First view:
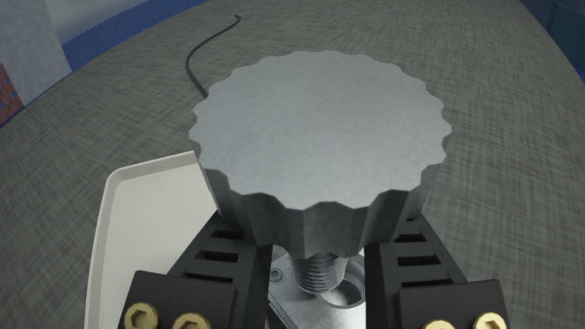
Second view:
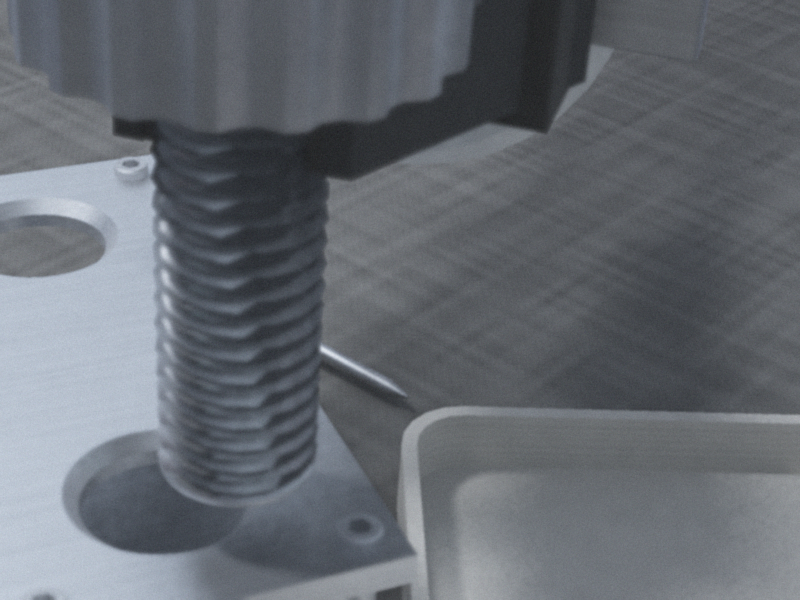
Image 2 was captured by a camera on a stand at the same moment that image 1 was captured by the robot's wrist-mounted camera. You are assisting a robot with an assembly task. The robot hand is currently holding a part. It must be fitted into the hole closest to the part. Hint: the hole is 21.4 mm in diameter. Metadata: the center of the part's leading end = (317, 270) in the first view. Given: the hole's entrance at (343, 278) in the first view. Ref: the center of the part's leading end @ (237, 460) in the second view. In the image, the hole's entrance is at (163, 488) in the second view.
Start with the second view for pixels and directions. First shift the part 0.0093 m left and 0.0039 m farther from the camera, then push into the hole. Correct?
Yes. It's already straight, so go ahead.

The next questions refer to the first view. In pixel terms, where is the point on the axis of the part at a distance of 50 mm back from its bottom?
(319, 178)

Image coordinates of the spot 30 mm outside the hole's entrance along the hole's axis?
(352, 239)

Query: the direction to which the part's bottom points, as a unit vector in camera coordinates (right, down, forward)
[0.06, 0.70, 0.71]

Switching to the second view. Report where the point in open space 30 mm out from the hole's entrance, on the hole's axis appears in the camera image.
(158, 288)

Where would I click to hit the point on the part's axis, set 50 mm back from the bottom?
(242, 91)

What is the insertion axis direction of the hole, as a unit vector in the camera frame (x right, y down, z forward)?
[-0.06, 0.85, 0.53]

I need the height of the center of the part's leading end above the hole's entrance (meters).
0.0073 m

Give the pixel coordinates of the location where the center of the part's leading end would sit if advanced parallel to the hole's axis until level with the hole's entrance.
(237, 506)

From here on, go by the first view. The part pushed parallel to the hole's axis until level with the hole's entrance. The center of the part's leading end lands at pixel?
(317, 277)
